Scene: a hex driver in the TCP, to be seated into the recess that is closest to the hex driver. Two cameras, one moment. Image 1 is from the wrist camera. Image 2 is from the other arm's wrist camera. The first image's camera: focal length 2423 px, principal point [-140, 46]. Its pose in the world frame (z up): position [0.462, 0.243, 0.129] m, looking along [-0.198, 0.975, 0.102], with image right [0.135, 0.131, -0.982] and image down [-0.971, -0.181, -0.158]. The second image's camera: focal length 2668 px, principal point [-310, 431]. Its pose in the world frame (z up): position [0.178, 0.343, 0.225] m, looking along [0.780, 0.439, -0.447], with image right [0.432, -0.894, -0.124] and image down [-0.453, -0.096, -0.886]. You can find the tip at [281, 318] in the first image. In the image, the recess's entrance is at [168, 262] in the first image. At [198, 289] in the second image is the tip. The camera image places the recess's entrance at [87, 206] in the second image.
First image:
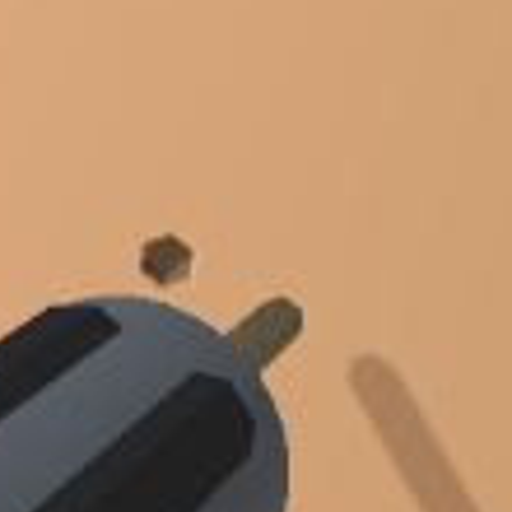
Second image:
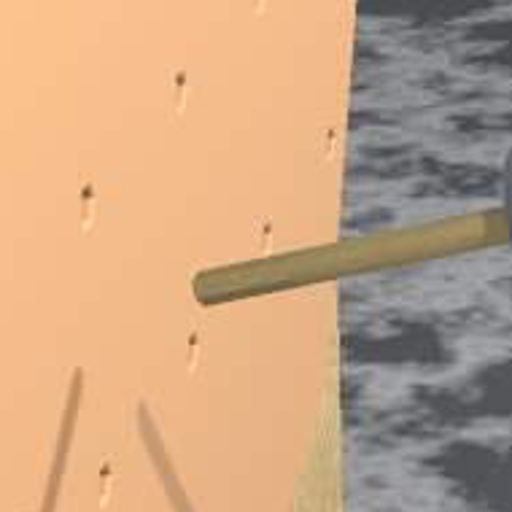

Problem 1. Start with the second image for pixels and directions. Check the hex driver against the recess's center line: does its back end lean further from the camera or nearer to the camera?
nearer

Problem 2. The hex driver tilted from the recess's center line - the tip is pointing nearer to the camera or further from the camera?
further

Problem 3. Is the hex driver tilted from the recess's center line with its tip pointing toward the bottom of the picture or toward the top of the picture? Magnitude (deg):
down, 15.4°

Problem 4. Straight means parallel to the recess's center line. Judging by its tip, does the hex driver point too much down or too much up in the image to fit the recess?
down

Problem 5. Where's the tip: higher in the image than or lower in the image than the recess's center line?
lower

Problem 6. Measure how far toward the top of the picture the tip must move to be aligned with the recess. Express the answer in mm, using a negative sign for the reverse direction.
7.4

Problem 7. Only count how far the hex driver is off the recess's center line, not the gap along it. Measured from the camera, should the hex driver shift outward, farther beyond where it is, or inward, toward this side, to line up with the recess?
Inward

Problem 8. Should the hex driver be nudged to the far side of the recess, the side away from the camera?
No
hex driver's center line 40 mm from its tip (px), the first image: [106, 475]
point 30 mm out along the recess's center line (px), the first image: [165, 385]
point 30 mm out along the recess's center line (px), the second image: [392, 225]
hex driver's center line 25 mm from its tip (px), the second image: [444, 237]
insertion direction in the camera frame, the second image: [-0.89, -0.10, 0.44]
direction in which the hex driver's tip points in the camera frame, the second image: [-0.82, 0.17, 0.55]
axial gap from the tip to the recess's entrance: 10.9 mm
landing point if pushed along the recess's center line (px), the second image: [92, 281]
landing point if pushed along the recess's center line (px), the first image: [276, 277]

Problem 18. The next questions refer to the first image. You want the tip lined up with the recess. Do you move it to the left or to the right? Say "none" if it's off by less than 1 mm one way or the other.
left

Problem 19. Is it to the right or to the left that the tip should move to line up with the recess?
left
